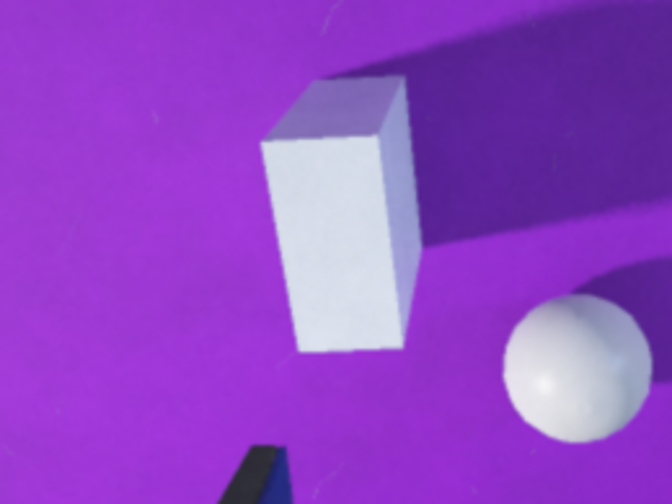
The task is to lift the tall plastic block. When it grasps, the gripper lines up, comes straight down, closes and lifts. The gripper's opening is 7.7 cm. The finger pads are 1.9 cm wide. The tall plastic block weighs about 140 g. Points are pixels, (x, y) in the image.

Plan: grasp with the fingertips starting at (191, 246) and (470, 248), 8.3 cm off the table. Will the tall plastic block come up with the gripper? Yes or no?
No
